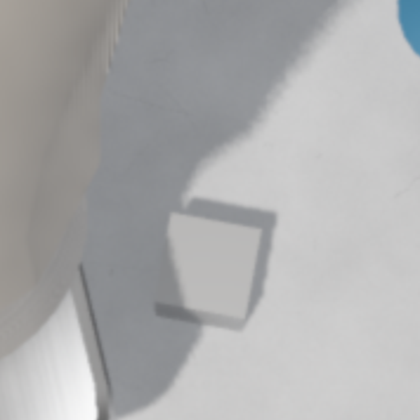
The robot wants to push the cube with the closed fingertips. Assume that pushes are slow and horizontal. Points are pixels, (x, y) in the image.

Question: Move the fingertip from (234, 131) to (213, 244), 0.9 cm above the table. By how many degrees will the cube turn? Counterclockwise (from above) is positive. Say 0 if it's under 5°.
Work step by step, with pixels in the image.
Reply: In the image, it goes mostly down.
The center of mass is at (207, 273).
The push's line passes through the center of mass.
Pushing down, through the center of mass, slides it with almost no turn.
Answer: 0
